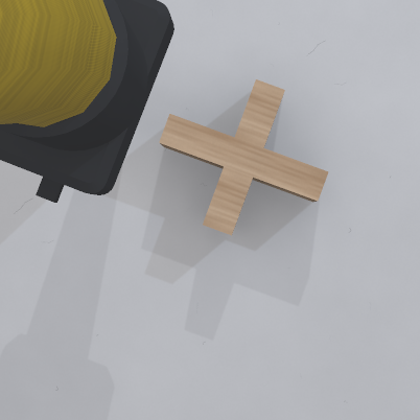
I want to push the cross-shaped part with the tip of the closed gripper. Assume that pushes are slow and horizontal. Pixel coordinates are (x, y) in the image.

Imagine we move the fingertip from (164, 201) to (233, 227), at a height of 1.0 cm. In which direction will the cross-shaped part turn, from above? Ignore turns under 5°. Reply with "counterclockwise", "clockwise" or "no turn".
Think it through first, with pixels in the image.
In the image, it goes mostly right.
The center of mass is at (243, 159).
The push's line passes below the center of mass.
Pushing right, below the center of mass, turns it counterclockwise.
Answer: counterclockwise
